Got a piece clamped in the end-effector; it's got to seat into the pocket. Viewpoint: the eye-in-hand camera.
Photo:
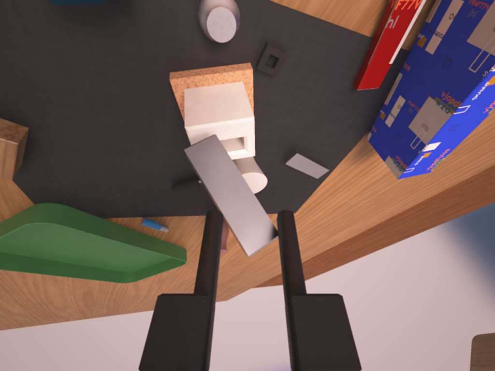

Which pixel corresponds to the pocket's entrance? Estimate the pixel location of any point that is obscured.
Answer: (230, 147)
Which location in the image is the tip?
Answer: (200, 144)
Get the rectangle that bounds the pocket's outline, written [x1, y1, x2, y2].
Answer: [213, 138, 245, 155]
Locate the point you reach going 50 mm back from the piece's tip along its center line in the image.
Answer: (246, 220)
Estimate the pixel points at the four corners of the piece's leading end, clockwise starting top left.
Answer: (184, 148), (213, 134), (213, 141), (186, 155)
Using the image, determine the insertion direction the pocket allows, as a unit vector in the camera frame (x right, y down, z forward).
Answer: [-0.19, -0.80, 0.57]
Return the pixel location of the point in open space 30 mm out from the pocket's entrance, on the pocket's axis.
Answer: (236, 181)
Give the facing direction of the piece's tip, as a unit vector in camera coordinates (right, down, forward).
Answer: [-0.53, -0.84, 0.13]
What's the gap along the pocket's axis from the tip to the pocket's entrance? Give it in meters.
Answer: 0.0151 m
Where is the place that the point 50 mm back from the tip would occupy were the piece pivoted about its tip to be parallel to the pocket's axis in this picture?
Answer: (205, 224)
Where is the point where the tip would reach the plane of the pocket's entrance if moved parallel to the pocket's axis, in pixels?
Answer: (198, 127)
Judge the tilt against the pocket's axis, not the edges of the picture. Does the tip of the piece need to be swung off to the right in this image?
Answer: Yes.
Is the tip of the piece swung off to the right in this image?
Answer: No.
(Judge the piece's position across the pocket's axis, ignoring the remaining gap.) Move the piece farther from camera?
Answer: Yes
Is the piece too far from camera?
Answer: No
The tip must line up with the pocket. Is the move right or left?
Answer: Right
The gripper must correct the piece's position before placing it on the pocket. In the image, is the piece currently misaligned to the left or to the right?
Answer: To the left
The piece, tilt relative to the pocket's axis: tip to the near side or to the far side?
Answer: Near side
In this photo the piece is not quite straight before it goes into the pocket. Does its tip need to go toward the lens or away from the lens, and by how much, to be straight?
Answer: Away from the lens, 24°
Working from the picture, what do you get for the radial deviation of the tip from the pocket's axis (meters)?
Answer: 0.0264 m
